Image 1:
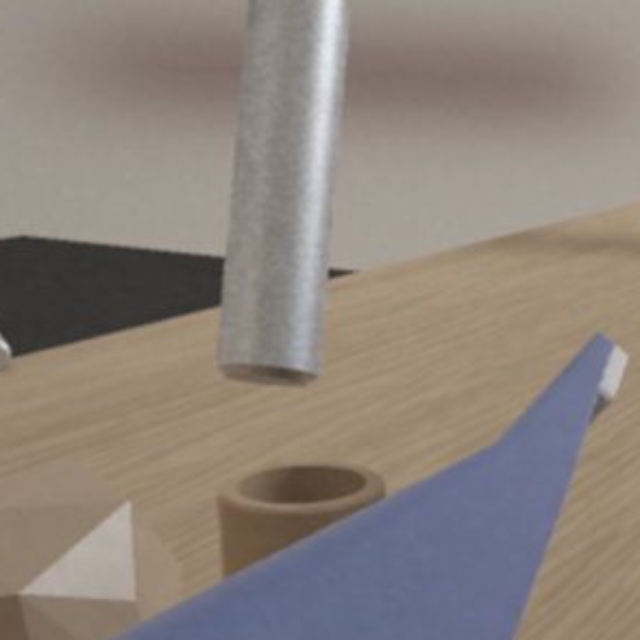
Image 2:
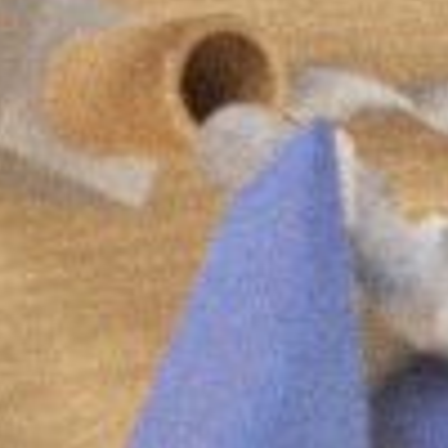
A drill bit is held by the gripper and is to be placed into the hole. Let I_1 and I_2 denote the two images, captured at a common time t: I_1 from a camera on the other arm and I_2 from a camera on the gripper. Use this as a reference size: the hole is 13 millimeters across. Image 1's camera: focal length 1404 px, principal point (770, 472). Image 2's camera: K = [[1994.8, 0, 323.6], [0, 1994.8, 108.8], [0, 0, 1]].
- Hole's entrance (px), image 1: (302, 484)
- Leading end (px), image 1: (267, 380)
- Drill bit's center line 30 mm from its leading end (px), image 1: (291, 104)
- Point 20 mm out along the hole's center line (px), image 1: (291, 292)
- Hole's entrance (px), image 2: (228, 85)
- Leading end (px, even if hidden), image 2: (239, 150)
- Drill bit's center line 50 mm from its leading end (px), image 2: (348, 219)
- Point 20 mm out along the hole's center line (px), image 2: (323, 78)
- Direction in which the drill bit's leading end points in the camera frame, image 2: [-0.23, -0.10, 0.97]
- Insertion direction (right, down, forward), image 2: [-0.55, 0.03, 0.83]
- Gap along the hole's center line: 9.1 mm
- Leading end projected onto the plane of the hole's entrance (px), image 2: (198, 150)
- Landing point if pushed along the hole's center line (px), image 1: (272, 462)

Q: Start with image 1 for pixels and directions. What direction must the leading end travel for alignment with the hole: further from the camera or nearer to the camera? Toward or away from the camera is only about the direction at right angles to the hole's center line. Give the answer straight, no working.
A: Nearer

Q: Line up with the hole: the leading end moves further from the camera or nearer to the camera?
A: Nearer

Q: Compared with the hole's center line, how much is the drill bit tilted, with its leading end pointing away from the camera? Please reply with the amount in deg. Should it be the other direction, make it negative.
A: -20

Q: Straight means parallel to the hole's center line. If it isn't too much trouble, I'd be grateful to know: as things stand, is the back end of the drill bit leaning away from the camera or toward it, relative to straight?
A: Away

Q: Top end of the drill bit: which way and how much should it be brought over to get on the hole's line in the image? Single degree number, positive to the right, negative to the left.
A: -8°

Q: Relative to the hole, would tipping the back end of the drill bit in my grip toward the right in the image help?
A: No
